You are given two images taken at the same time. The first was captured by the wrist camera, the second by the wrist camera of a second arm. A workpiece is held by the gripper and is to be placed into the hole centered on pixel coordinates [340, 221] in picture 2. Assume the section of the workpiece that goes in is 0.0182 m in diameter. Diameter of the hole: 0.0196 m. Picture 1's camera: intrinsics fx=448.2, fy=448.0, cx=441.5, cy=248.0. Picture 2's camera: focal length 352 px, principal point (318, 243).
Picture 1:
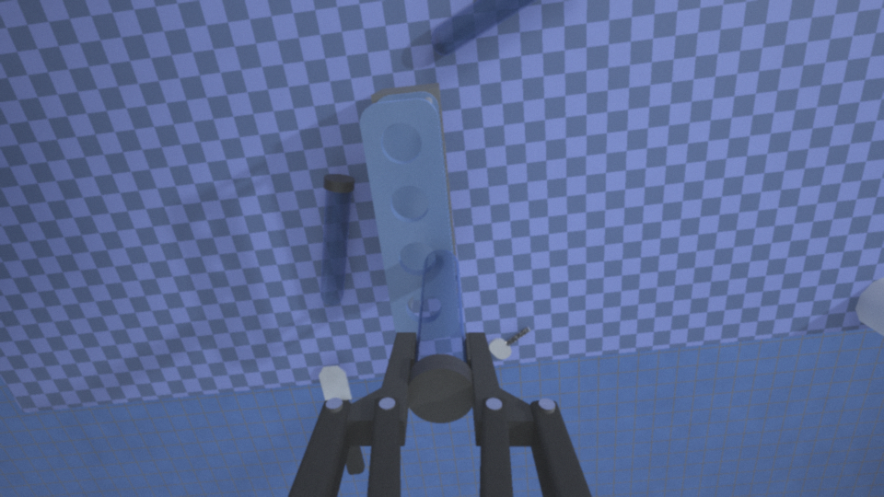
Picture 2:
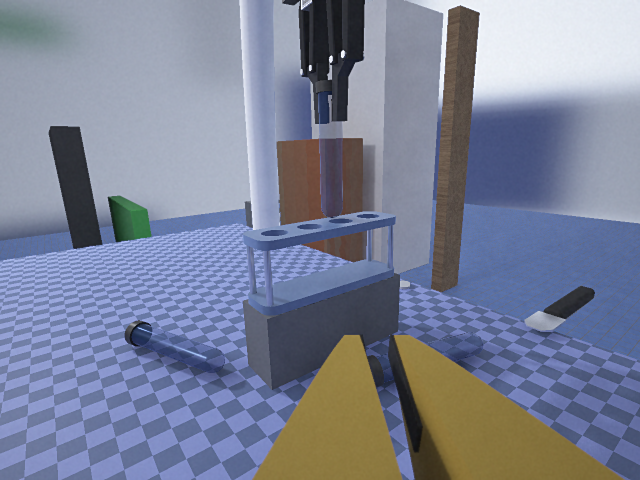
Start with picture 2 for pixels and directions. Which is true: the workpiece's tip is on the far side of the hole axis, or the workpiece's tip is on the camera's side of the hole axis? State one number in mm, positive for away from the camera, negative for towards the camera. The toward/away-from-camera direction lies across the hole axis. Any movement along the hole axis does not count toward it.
10.7

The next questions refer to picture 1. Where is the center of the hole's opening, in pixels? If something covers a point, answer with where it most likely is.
(417, 259)

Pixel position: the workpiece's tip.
(441, 259)

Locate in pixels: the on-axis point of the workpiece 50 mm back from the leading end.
(441, 308)

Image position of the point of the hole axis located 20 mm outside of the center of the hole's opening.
(415, 275)

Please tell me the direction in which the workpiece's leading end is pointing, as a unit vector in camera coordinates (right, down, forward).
[0.00, -0.39, 0.92]

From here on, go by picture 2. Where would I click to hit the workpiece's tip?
(332, 217)

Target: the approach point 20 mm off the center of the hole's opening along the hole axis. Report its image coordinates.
(340, 196)

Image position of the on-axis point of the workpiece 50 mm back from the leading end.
(331, 156)

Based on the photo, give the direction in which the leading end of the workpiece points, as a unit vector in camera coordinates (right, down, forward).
[0.03, 0.96, 0.26]

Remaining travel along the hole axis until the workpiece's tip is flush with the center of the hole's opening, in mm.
1.0 mm

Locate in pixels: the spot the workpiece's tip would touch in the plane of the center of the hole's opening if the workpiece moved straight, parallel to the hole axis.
(332, 218)

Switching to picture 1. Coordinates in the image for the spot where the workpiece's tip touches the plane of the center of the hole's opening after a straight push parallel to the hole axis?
(441, 259)
